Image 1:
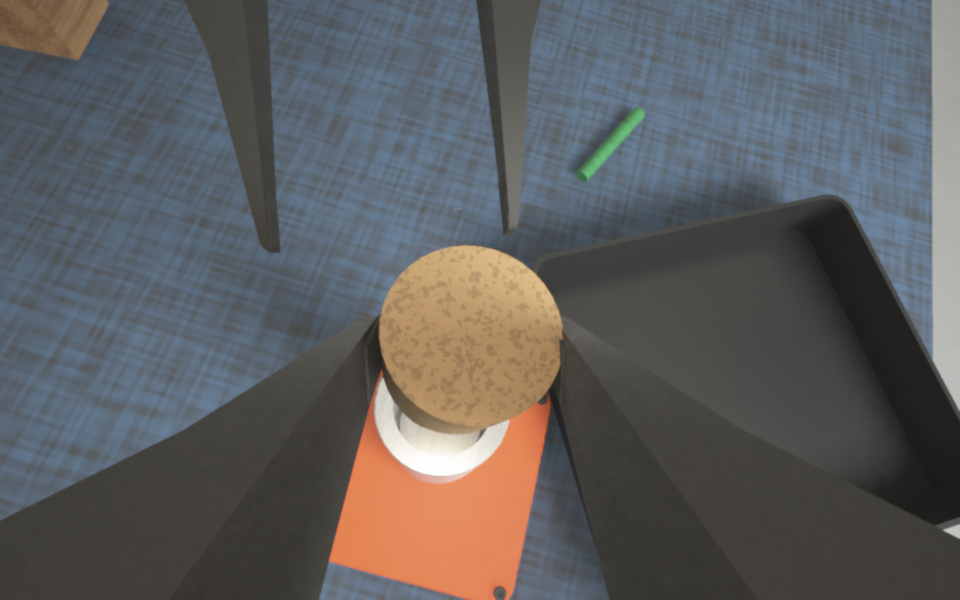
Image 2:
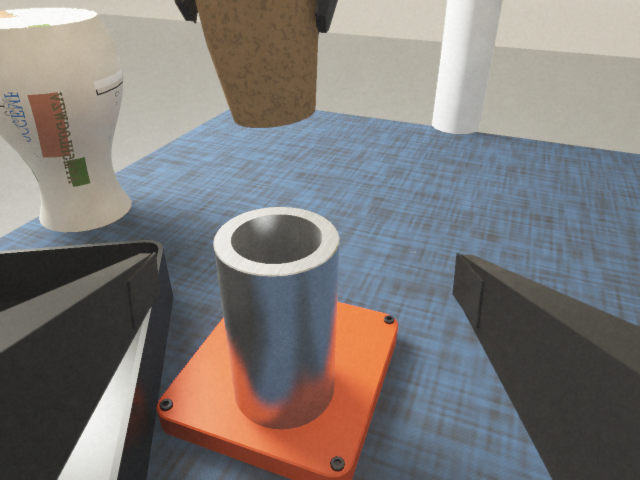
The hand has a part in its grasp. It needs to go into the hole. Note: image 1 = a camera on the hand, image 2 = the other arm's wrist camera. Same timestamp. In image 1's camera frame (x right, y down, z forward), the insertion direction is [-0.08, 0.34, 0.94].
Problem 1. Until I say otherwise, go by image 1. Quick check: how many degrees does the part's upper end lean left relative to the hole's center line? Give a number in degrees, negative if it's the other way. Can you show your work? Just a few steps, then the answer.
Lower end at [442, 380]
30 mm back along its center line: [461, 350]
If it were straight, that would be at [445, 350]
The difference has a component of 15.9 px right
At about 4.93 px/mm, that's 15.9 / 4.93 = 3.2 mm
Its upper end leans asin(3.2 / 30) = 6° that way, so its lower end points left
Answer: -6
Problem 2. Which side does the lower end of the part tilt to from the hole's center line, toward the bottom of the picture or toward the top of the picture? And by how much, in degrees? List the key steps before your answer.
Lower end at [442, 380]
30 mm back along its center line: [461, 350]
If it were straight, that would be at [445, 350]
The difference has a component of 0.1 px toward the top of the picture
At about 4.79 px/mm, that's 0.1 / 4.79 = 0.0 mm
Its upper end leans asin(0.0 / 30) = 0° that way
Answer: 0°
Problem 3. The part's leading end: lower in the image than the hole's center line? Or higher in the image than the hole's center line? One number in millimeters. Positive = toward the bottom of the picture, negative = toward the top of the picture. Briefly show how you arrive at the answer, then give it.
Lower end at [442, 380], hole at [442, 405]
Gap along the axis ≈ 44.8 mm
Pushed straight in, it lands at [439, 407]
Its miss has a component of 2.7 px toward the bottom of the picture
Scale that way ≈ 3.06 px/mm
Offset = 2.7 / 3.06 = 0.9 mm
Answer: 0.9
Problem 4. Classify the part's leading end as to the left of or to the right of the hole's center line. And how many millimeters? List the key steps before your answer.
Lower end at [442, 380], hole at [442, 405]
Gap along the axis ≈ 44.8 mm
Pushed straight in, it lands at [439, 407]
Its miss has a component of 3.4 px left
Scale that way ≈ 3.05 px/mm
Offset = 3.4 / 3.05 = 1.1 mm
Answer: 1.1 mm left
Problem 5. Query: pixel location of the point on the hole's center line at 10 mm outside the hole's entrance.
[443, 400]
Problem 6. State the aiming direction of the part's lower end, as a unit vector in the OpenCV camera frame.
[-0.19, 0.33, 0.92]
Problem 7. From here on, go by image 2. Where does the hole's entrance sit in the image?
[276, 237]
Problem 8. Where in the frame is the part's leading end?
[274, 113]
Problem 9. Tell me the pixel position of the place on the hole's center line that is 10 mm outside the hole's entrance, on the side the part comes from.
[275, 212]
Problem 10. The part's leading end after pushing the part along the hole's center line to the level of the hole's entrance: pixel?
[280, 236]
